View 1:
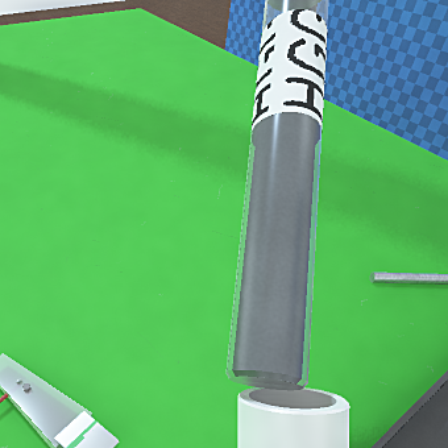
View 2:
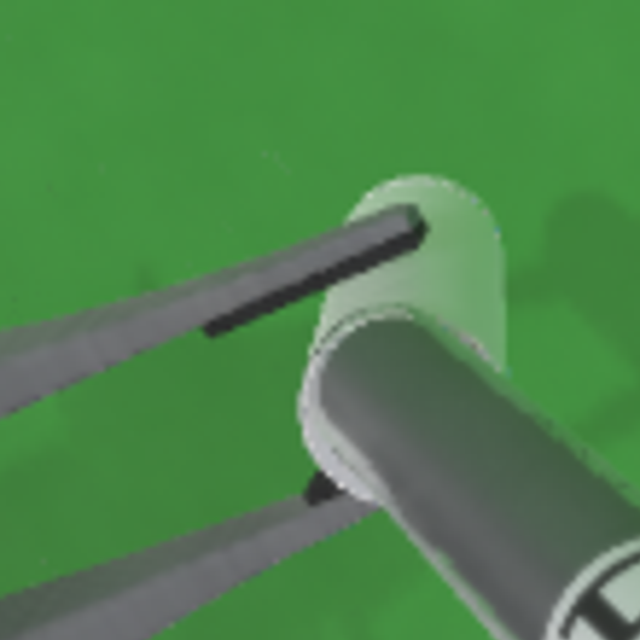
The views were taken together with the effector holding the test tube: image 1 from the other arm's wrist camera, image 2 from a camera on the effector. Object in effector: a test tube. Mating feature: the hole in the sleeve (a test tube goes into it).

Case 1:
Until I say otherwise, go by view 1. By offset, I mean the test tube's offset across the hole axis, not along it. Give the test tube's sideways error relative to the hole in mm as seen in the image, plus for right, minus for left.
-5 mm

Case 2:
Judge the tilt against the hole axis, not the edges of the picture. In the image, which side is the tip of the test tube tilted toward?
Left

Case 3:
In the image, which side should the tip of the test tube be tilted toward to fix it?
Right

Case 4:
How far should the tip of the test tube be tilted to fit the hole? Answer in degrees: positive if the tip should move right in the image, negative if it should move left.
+4°

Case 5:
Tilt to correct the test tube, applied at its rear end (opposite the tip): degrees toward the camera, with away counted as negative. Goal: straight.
21°

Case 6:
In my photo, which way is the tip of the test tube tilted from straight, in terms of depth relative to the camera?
Toward the camera

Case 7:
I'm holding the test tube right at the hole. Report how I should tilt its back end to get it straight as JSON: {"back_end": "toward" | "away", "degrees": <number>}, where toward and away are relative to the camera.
{"back_end": "toward", "degrees": 21}
